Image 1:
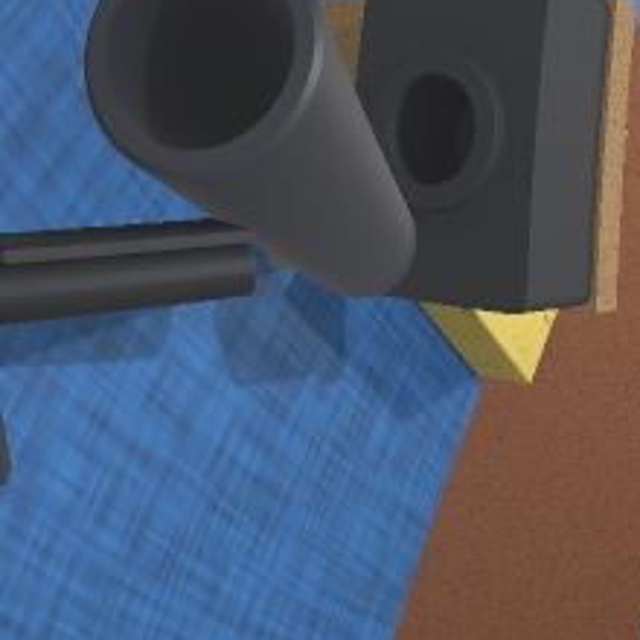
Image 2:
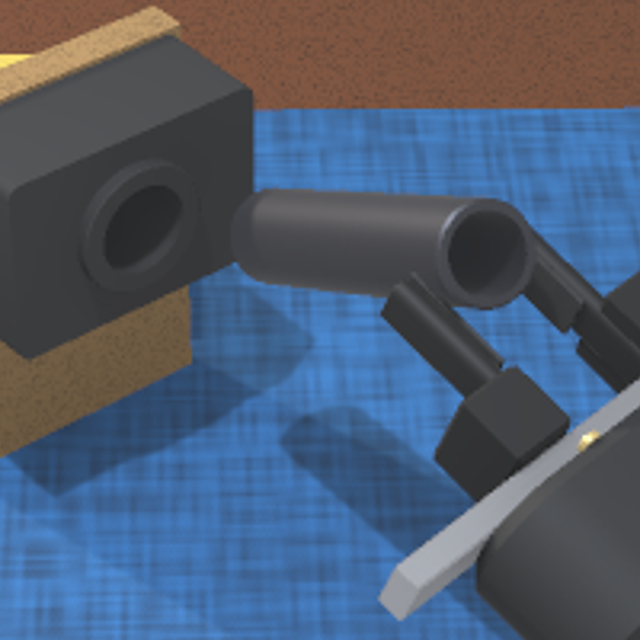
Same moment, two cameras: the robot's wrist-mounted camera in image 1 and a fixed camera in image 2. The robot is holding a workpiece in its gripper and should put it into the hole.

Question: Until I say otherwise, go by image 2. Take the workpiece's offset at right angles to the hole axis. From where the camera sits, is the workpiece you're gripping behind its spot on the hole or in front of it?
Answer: Behind

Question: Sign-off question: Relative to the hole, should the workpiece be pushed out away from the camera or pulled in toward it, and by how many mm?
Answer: In toward the camera, 14 mm

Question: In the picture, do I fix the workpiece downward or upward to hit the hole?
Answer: Fix it downward in the picture.

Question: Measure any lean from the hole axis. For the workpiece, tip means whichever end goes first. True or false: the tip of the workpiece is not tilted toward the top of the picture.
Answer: True

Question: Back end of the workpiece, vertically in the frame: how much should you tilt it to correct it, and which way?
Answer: 11°, down

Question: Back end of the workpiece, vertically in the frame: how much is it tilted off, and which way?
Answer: 11°, up

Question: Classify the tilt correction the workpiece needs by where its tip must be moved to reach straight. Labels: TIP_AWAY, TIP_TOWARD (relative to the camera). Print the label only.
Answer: TIP_TOWARD
